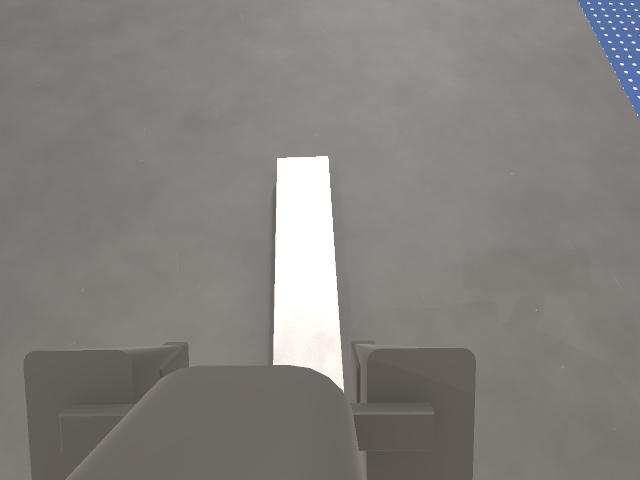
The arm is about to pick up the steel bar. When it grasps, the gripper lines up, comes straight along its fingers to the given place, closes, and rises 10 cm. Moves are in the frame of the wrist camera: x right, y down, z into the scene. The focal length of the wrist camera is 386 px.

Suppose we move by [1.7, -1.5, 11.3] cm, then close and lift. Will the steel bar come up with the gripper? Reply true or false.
false

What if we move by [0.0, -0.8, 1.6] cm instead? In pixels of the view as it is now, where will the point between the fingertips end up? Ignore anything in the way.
[274, 333]

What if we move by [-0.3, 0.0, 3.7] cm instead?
[273, 338]
